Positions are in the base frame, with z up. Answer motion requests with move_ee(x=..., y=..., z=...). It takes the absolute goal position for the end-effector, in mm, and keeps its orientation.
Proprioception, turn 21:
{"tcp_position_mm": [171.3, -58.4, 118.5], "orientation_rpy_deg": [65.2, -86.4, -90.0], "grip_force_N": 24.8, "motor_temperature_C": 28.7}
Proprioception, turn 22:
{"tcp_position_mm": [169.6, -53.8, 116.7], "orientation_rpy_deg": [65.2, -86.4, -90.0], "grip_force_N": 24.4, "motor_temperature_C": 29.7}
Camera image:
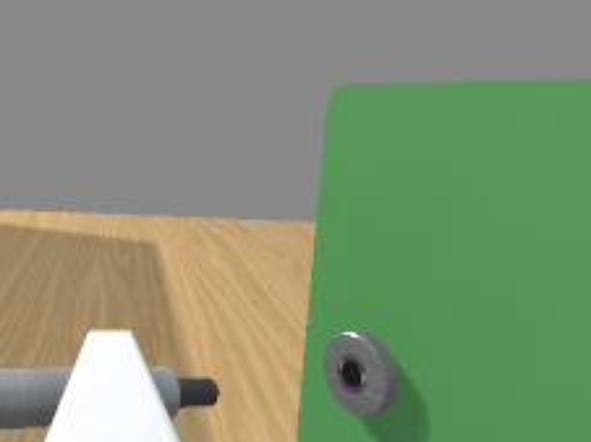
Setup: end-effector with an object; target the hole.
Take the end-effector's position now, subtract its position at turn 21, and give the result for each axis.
[-1.7, 4.6, -1.8]
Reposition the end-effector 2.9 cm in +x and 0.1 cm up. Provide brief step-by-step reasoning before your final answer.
Now at [169.6, -53.8, 116.7]
Move by [29.0, 0.0, 1.0]
x: 169.6 + 29.0 = 198.6
y: -53.8 + 0.0 = -53.8
z: 116.7 + 1.0 = 117.7
Answer: move_ee(x=198.6, y=-53.8, z=117.7)
